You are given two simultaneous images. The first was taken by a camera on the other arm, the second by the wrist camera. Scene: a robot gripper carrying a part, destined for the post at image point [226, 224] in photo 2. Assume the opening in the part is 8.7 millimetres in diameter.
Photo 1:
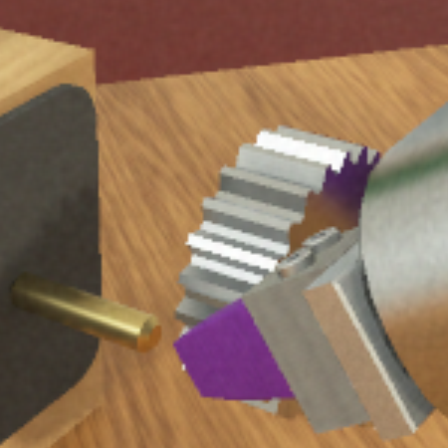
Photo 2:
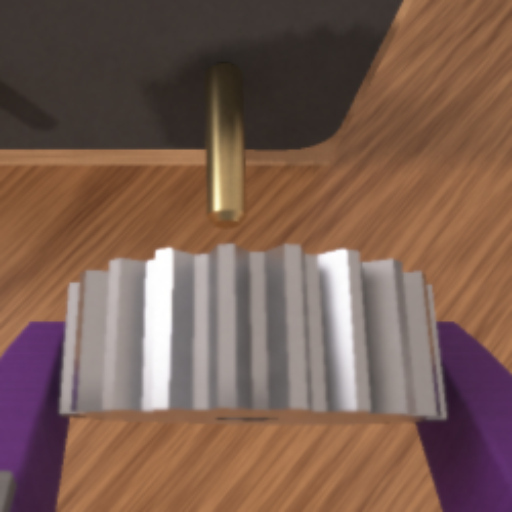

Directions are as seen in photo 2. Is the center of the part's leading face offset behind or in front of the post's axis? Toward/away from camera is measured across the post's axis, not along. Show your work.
Photo 2: leading end at (243, 300), post at (226, 224)
Photo 1: leading end at (250, 260), post at (155, 336)
Let g be the gap along the axis, d the offset away from photo 2's camera, and s the offset to the right in photo 2
s ≈ 2.5 mm
In photo 2 it looks 10.9 mm out along the axis: 0.93 g + 0.36 d = 10.9
In photo 1 it looks -18.8 mm across the axis (down is positive): 0.74 d - 0.67 s = -18.8
Solving: g = 20.7 mm, d = -23.1 mm
=> in front

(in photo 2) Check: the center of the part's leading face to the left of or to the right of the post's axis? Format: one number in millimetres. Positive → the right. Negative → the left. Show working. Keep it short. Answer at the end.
Leading end at (243, 300), post at (226, 224)
Gap along the axis ≈ 20.5 mm
Pushed straight on, it lands at (240, 169)
Its miss has a component of 14.7 px to the right
Scale that way ≈ 5.84 px/mm
Offset = 14.7 / 5.84 = 2.5 mm
=> 2.5
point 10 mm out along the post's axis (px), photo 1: (198, 352)
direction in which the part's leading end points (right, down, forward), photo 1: [-0.78, -0.27, 0.56]
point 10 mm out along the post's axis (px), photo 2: (227, 274)
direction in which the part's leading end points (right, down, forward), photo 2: [0.01, -0.96, 0.29]
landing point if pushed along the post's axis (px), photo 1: (155, 231)

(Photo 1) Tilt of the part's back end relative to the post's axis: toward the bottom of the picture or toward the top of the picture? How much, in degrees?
0°
